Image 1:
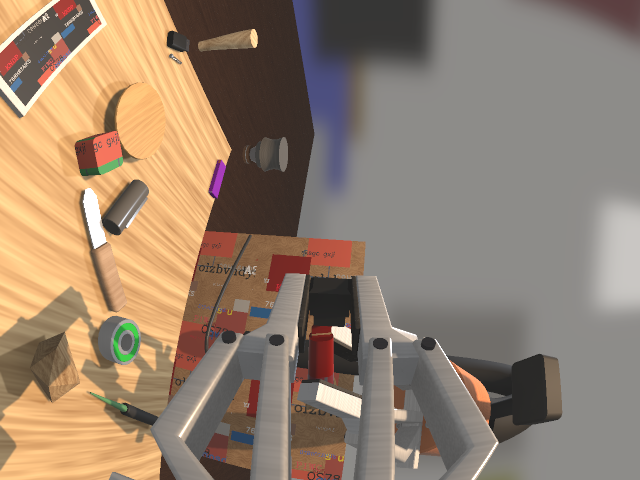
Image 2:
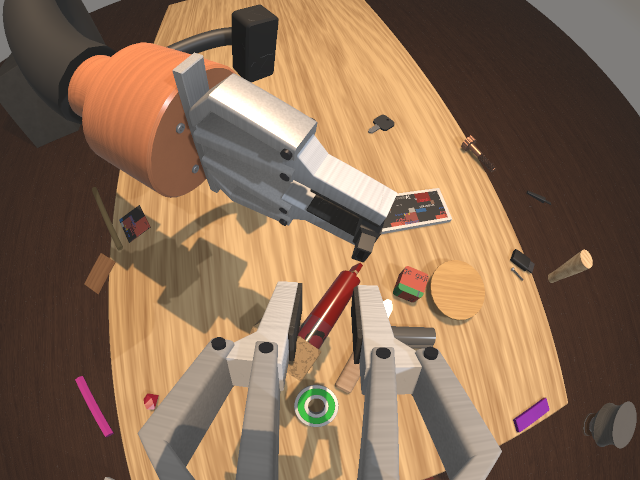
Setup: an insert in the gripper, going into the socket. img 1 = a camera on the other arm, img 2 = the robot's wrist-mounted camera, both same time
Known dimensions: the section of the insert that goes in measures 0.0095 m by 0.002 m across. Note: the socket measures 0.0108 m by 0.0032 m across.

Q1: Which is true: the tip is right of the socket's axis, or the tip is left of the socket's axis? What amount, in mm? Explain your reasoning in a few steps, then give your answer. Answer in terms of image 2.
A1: Tip at (357, 265), socket at (360, 256)
Gap along the axis ≈ 3.2 mm
Pushed straight in, it lands at (359, 259)
Its miss has a component of 0.1 px left
Scale that way ≈ 2.3 px/mm
Offset = 0.1 / 2.3 = 0.0 mm
So: 0.0 mm
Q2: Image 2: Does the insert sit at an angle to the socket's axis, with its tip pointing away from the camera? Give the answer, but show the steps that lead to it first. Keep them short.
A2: If it were straight, the insert would be seen about 70° from end-on
It's seen about 68° from end-on
Its tail end leans 70 - 68 = 2° toward the camera, so its tip points away from the camera
So: Yes
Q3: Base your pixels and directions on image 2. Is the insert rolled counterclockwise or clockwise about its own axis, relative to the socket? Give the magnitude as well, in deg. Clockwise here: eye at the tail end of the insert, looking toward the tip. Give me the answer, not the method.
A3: 12° clockwise
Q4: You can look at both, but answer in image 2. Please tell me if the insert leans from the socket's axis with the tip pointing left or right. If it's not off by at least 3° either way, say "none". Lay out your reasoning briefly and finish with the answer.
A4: Tip at (357, 265)
50 mm back along its center line: (291, 362)
If it were straight, that would be at (322, 377)
The difference has a component of 33.9 px left
At about 2.52 px/mm, that's 33.9 / 2.52 = 13.5 mm
Its tail end leans asin(13.5 / 50) = 16° that way, so its tip points right
So: Right
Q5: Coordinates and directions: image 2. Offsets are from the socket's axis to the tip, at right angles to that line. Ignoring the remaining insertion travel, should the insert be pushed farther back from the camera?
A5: No.
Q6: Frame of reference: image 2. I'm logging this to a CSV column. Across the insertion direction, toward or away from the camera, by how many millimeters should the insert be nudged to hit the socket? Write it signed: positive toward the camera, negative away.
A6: 3.8
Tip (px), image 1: (321, 324)
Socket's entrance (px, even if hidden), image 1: (329, 321)
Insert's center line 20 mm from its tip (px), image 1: (321, 357)
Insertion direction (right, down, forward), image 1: [0.00, -0.82, -0.57]
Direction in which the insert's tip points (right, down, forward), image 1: [0.01, -0.95, -0.33]
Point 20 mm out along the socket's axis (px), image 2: (347, 299)
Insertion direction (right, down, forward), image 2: [0.31, -0.87, 0.38]
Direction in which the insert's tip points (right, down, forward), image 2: [0.55, -0.74, 0.37]
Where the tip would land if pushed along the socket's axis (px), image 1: (321, 320)
